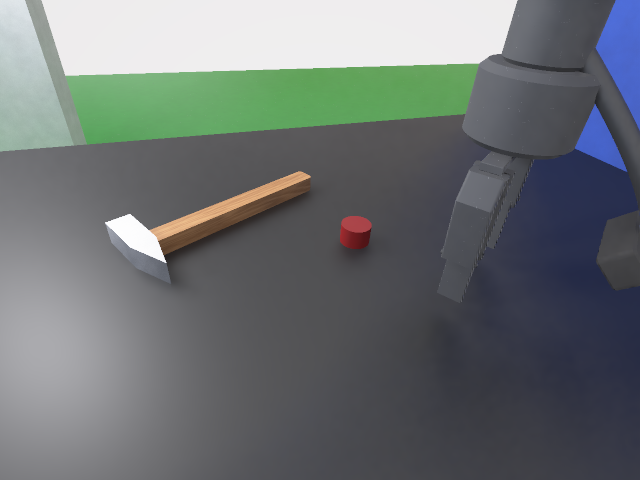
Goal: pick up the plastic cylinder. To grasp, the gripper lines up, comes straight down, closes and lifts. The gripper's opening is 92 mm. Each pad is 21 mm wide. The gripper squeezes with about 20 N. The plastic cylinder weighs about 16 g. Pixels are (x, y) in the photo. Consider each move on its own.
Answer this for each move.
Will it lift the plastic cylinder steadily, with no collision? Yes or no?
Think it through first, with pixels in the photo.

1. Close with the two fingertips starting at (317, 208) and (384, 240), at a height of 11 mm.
Way in: clear.
The fingers overlap it by 11 mm from their tips.
Width at the pads: 32 mm
Once gripped, the pads press on it head-on.
Weight: about 16 g
Center of mass: (355, 232), 8 mm horizontally from the middle of where it's gripped
The pads can hold that.
Answer: Yes

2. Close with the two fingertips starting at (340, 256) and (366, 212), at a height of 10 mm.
Way in: clear.
The fingers overlap it by 12 mm from their tips.
Width at the pads: 31 mm
Once gripped, the pads press on it head-on.
Weight: about 16 g
Center of mass: (355, 232), 1 mm horizontally from the middle of where it's gripped
The pads can hold that.
Answer: Yes

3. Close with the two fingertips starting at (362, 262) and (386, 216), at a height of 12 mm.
Way in: clear.
The fingers overlap it by 10 mm from their tips.
They meet a corner or a slope.
That's too steep for friction to hold.
Answer: No

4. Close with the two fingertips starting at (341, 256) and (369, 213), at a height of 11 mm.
Way in: clear.
The fingers overlap it by 10 mm from their tips.
Width at the pads: 31 mm
Once gripped, the pads press on it head-on.
Weight: about 16 g
Center of mass: (355, 232), 2 mm horizontally from the middle of where it's gripped
The pads can hold that.
Answer: Yes

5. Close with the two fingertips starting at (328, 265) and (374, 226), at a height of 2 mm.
Way in: clear.
The fingers overlap it by 19 mm from their tips.
Width at the pads: 31 mm
Once gripped, the pads press on it head-on.
Weight: about 16 g
Center of mass: (355, 232), 5 mm horizontally from the middle of where it's gripped
The pads can hold that.
Answer: Yes

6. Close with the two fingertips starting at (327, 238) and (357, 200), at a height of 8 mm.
Way in: clear.
The fingers overlap it by 13 mm from their tips.
They only catch its edge, so the first finger pushes it aside.
Answer: No

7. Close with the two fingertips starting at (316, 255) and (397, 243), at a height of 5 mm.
Way in: clear.
The fingers overlap it by 16 mm from their tips.
They only catch its edge, so the first finger pushes it aside.
Answer: No

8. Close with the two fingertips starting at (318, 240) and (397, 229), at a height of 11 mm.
Way in: clear.
The fingers overlap it by 11 mm from their tips.
Width at the pads: 32 mm
Once gripped, the pads press on it head-on.
Weight: about 16 g
Center of mass: (355, 232), 6 mm horizontally from the middle of where it's gripped
The pads can hold that.
Answer: Yes
